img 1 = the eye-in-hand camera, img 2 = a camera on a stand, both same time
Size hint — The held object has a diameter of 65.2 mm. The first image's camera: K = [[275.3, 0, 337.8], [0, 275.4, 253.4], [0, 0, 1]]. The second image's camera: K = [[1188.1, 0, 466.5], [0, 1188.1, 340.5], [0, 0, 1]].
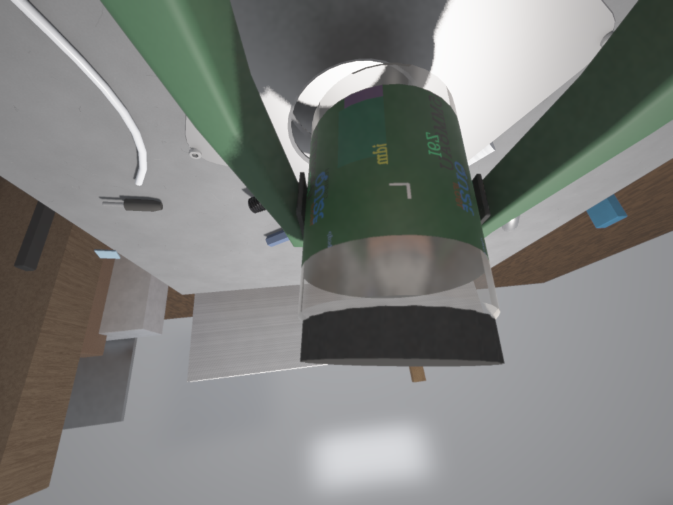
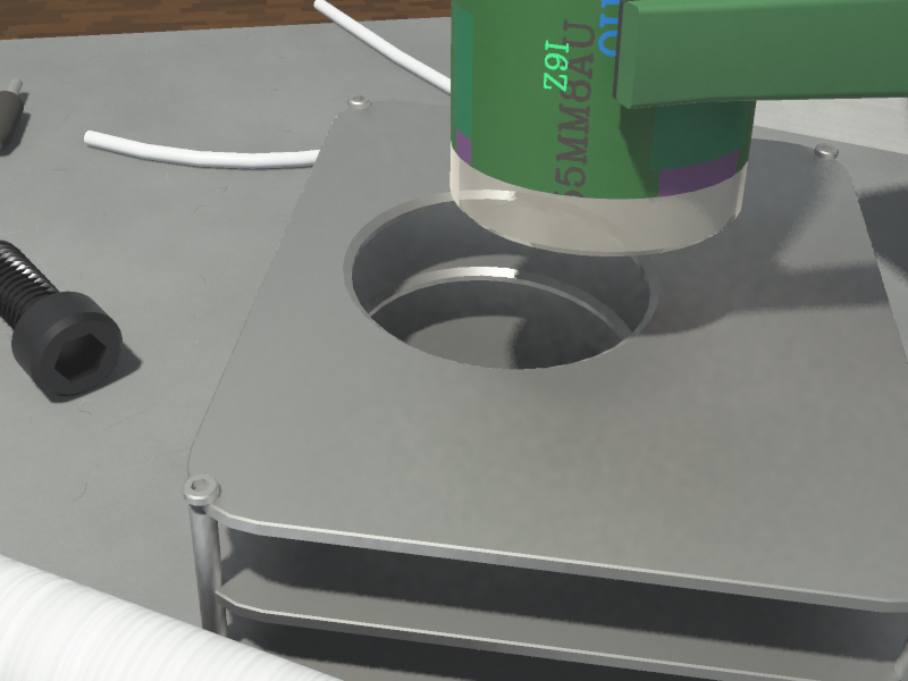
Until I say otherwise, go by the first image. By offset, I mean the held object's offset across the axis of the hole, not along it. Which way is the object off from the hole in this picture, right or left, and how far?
Right, 12.5 mm
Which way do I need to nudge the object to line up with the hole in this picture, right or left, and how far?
Left, 12.5 mm
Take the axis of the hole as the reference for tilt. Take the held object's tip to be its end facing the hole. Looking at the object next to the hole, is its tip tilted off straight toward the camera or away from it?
Its tip is tilted off away from the camera.
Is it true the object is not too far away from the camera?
Yes
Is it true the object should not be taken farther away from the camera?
No
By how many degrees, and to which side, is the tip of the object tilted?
7.6° to the right
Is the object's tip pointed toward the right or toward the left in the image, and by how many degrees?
Toward the right, 7.6°
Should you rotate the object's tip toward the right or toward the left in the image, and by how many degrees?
Toward the left, 7.6°
